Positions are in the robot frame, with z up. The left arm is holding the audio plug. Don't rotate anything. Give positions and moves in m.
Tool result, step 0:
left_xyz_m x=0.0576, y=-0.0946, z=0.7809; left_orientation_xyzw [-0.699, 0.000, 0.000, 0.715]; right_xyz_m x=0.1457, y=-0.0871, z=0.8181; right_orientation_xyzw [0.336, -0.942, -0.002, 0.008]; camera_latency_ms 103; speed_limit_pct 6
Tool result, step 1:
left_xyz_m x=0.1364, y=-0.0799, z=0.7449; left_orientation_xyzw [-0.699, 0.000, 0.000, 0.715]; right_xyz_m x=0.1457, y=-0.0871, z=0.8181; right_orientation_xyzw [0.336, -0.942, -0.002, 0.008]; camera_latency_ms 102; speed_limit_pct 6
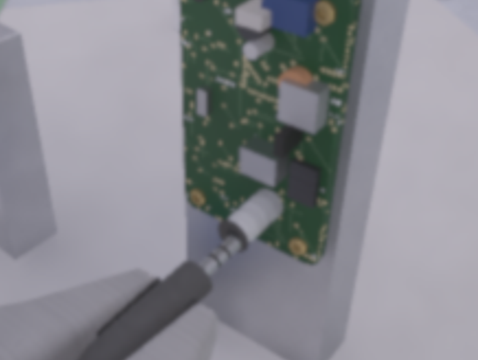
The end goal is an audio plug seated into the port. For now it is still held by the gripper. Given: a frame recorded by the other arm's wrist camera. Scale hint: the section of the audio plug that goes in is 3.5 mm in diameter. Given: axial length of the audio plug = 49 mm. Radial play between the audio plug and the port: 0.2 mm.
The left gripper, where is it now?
x=0.1364, y=-0.0799, z=0.7449
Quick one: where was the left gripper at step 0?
x=0.0576, y=-0.0946, z=0.7809
